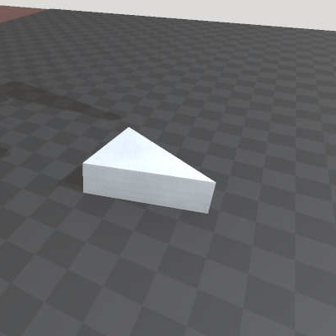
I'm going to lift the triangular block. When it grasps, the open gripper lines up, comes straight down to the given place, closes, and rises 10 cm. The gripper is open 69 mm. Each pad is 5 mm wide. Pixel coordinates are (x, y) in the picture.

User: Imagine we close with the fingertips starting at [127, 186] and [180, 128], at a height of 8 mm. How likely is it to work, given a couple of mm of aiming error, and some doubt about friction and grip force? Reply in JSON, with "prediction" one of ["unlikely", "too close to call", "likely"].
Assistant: {"prediction": "too close to call"}
